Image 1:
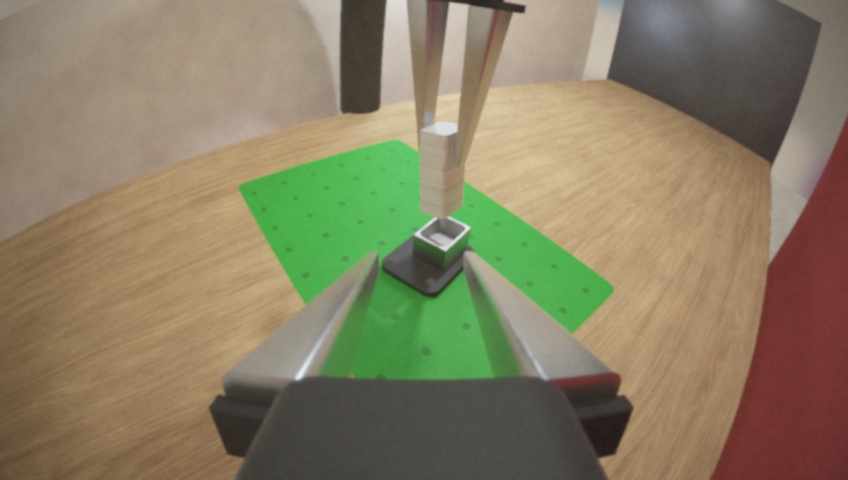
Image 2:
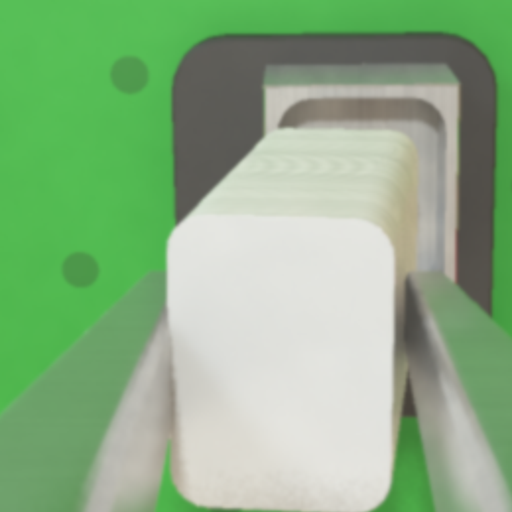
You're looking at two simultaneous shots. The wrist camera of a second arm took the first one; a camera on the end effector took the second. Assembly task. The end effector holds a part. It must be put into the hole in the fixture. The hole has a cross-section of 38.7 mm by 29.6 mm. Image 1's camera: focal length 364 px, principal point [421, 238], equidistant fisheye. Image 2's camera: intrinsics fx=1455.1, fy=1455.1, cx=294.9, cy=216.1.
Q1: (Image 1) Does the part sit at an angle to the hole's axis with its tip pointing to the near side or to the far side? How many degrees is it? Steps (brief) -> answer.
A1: If it were straight, the part would be seen about 56° from end-on
It's seen about 62° from end-on
Its tail end leans 62 - 56 = 6° to the far side, so its tip points to the near side
Answer: near side, 6°
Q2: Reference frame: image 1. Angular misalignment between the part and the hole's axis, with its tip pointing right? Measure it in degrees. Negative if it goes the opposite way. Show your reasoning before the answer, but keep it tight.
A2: Tip at [441, 207]
50 mm back along its center line: [443, 153]
If it were straight, that would be at [448, 156]
The difference has a component of 5.0 px left
At about 1.25 px/mm, that's 5.0 / 1.25 = 4.0 mm
Its tail end leans asin(4.0 / 50) = 5° that way, so its tip points right
Answer: 5
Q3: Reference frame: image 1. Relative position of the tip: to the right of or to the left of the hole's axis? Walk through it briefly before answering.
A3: Tip at [441, 207], hole at [443, 230]
Gap along the axis ≈ 22.6 mm
Pushed straight in, it lands at [439, 228]
Its miss has a component of 4.5 px left
Scale that way ≈ 1.11 px/mm
Offset = 4.5 / 1.11 = 4.1 mm
Answer: left
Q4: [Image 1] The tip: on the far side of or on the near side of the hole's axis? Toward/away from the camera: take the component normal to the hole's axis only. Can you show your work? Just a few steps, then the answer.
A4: Image 1: tip at [441, 207], hole at [443, 230]
Image 2: tip at [337, 236], hole at [361, 206]
Let g be the gap along the axis, d the offset away from image 1's camera, and s the offset to the right in image 1
s ≈ -4.0 mm
In image 1 it looks 19.6 mm out along the axis: 0.79 g + 0.61 d = 19.6
In image 2 it looks 4.0 mm out along the axis: 0.24 g - 0.92 d - 0.31 s = 4.0
Solving: g = 22.6 mm, d = 2.9 mm
Answer: far side
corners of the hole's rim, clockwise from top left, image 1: [417, 234], [441, 214], [468, 227], [445, 248]
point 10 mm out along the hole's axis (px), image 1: [444, 221]
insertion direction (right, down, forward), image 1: [-0.07, 0.77, 0.63]
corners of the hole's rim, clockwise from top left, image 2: [276, 98], [447, 96], [443, 310], [278, 311]
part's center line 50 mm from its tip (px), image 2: [301, 317]
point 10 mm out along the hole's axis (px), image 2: [364, 220]
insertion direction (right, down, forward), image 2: [0.00, -0.24, 0.97]
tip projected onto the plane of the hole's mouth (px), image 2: [333, 203]
